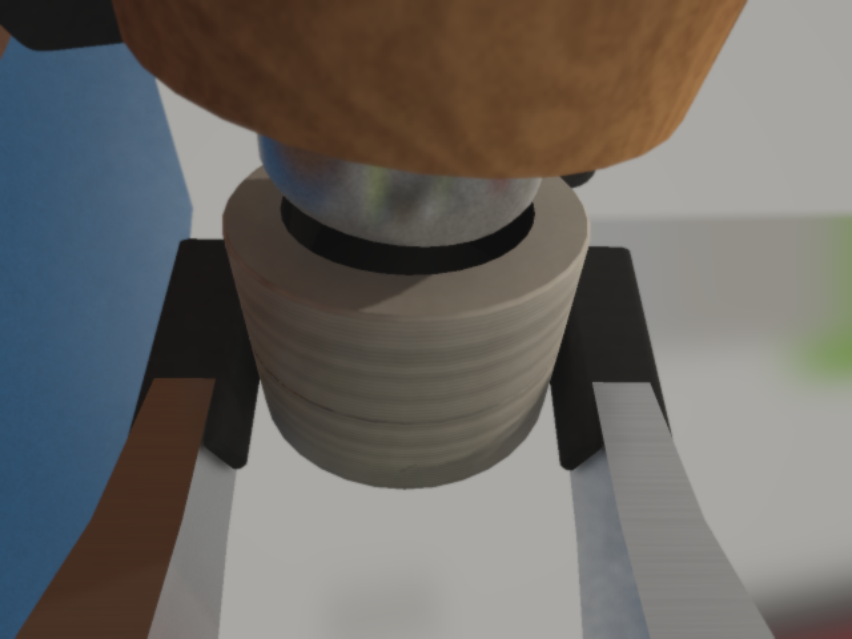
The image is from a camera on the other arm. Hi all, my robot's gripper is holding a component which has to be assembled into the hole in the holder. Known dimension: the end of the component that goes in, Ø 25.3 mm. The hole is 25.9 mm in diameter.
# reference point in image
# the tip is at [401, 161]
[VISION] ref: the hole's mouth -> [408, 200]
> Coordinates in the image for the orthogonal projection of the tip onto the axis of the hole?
[409, 148]
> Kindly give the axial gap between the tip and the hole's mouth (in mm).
5 mm
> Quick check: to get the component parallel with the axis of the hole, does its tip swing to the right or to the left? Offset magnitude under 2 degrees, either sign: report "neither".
right
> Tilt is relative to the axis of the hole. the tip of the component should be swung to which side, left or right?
right
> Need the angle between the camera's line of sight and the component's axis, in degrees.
59 degrees
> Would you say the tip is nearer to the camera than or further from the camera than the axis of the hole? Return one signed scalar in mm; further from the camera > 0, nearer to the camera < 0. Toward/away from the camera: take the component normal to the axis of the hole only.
-3
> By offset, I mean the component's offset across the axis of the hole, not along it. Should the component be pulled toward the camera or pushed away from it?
pushed
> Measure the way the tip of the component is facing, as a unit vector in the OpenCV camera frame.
[-0.15, 0.66, 0.74]
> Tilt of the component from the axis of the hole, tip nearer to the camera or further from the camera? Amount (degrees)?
further, 7 degrees
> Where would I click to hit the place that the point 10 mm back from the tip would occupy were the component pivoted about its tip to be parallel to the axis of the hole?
[402, 42]
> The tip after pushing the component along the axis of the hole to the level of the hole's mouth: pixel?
[401, 213]
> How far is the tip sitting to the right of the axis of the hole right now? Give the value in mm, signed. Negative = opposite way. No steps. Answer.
-1
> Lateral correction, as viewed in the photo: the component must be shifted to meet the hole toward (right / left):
Right
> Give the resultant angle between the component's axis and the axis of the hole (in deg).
9 degrees
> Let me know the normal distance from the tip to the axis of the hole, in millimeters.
3 mm
